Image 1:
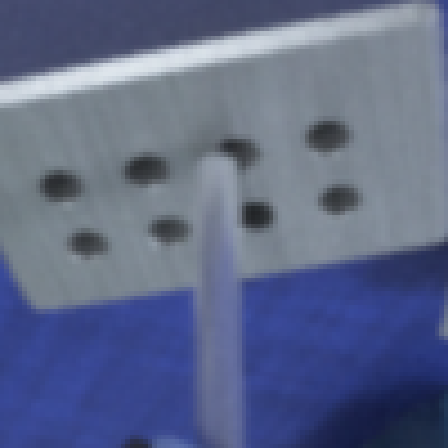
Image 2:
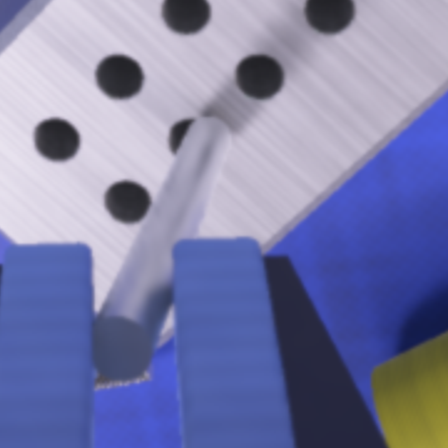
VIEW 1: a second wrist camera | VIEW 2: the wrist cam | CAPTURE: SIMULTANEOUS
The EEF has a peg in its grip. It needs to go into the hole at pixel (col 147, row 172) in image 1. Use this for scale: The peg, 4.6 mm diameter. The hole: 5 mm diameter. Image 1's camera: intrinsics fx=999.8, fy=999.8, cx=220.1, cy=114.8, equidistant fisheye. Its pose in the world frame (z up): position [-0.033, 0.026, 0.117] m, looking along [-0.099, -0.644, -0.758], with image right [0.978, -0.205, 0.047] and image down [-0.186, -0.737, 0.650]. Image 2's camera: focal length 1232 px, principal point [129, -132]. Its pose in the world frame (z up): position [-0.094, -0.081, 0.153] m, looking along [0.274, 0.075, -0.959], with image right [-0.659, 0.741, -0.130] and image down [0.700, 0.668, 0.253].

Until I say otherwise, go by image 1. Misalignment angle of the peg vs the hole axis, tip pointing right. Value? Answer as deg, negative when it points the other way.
2.0
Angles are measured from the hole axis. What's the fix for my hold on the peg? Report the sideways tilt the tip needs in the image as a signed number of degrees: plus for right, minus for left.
-2.0°
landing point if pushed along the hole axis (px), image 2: [210, 130]
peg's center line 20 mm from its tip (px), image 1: [218, 332]
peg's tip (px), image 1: [216, 167]
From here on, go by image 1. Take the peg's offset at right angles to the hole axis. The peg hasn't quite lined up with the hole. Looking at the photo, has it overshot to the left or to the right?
It has overshot to the right.
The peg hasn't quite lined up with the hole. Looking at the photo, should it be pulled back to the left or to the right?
It should be pulled back to the left.
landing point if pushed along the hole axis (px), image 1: [215, 156]
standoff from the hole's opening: 2 mm
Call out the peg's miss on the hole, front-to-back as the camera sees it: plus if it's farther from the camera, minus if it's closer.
-2 mm
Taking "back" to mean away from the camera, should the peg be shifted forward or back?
back
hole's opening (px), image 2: [259, 77]
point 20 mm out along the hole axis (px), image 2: [252, 174]
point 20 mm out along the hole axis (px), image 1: [146, 315]
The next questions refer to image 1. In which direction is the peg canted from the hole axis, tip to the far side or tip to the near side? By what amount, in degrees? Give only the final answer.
9.5 deg to the near side
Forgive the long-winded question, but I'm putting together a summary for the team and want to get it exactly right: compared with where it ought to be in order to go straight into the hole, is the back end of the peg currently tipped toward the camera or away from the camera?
Away
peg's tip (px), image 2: [209, 138]
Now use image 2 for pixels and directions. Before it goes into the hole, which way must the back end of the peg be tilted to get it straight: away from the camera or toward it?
The back end must be tilted 8.5° away from the camera.
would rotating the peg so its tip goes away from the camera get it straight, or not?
no
